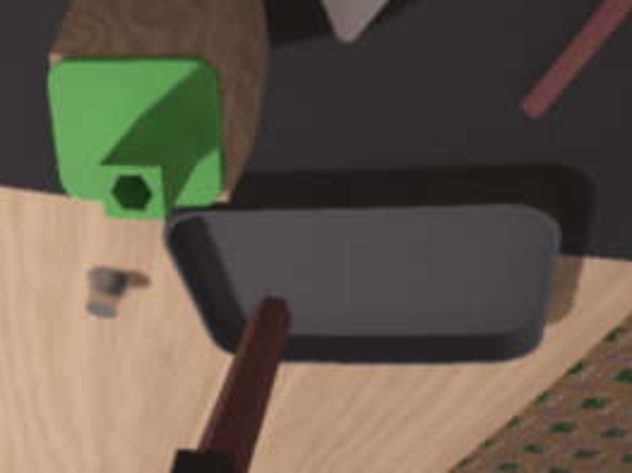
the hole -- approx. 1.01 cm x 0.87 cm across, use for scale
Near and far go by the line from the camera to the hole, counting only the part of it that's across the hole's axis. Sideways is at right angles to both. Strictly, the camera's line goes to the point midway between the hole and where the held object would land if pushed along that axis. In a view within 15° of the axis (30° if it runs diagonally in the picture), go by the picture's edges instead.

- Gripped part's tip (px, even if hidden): [273, 311]
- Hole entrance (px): [131, 192]
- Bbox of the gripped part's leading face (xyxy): [257, 297, 289, 326]
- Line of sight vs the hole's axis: 31°
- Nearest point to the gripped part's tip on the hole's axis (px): [127, 199]
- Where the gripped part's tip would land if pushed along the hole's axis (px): [275, 304]
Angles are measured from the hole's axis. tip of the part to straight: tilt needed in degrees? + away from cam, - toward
-9°
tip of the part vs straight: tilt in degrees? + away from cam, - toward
+9°
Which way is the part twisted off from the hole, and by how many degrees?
Clockwise, 9°
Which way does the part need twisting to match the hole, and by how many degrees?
Counterclockwise, 9°
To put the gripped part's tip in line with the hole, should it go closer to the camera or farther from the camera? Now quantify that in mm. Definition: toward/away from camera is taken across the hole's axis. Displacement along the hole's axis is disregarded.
Closer, 11.3 mm
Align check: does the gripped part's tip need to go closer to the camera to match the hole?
Yes
